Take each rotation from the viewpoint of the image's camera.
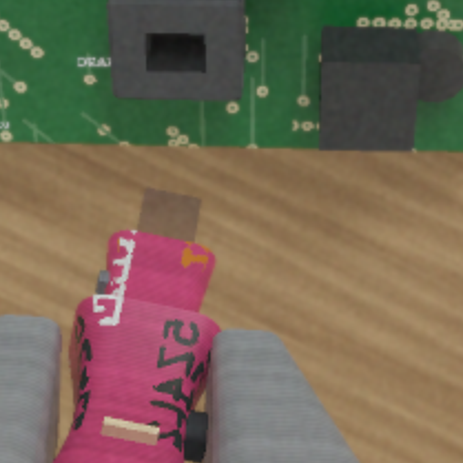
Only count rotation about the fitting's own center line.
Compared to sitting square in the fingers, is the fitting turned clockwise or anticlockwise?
Clockwise
